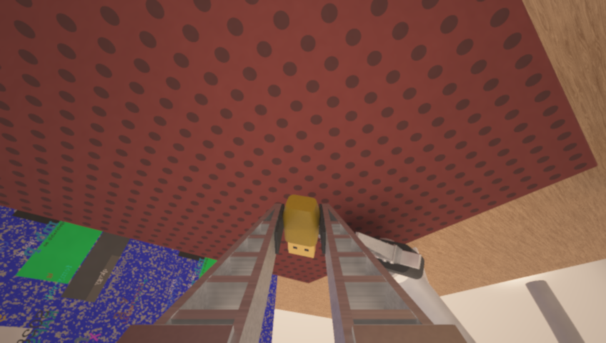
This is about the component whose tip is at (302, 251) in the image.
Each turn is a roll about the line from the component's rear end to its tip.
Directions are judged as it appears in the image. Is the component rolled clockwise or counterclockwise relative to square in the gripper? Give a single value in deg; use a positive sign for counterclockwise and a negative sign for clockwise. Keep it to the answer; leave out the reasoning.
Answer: -13
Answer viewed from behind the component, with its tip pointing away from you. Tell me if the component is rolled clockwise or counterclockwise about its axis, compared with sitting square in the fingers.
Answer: Clockwise
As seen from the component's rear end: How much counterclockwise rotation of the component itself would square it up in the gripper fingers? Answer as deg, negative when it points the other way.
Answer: 13
